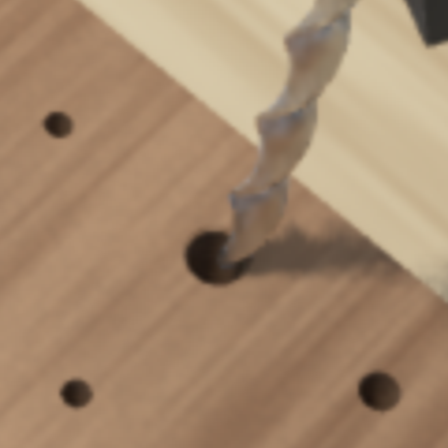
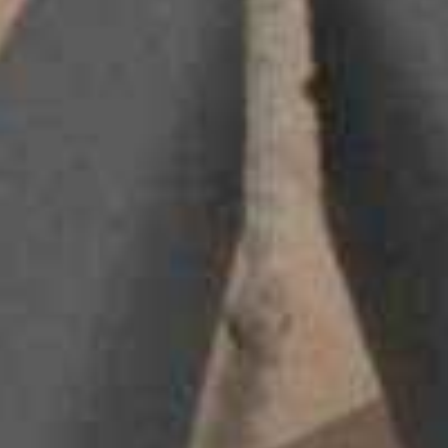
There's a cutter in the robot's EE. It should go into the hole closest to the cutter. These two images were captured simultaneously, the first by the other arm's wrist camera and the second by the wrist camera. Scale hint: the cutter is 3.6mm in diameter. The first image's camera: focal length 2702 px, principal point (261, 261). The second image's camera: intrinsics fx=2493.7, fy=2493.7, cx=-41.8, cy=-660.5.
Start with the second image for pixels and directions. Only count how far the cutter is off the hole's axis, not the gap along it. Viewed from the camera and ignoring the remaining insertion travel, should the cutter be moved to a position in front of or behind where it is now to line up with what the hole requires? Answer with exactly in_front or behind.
behind
